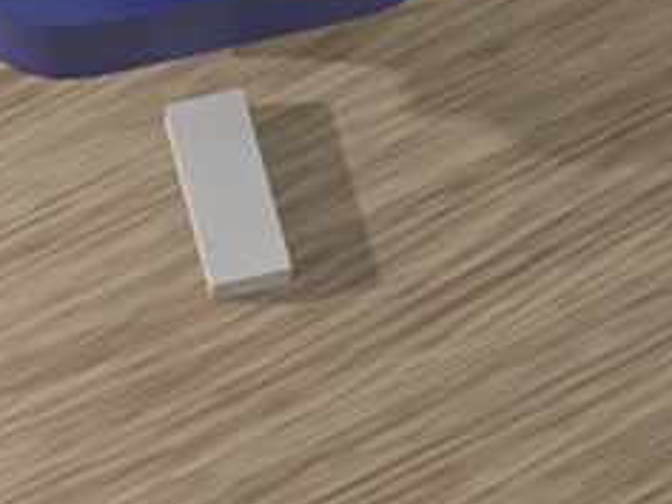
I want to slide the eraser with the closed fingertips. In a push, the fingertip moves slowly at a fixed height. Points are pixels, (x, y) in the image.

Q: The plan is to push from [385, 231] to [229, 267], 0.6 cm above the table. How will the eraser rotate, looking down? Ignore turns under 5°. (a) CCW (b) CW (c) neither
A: b

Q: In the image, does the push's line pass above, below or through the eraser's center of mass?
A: Below it

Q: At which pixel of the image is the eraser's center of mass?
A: [227, 193]

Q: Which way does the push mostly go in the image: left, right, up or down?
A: left
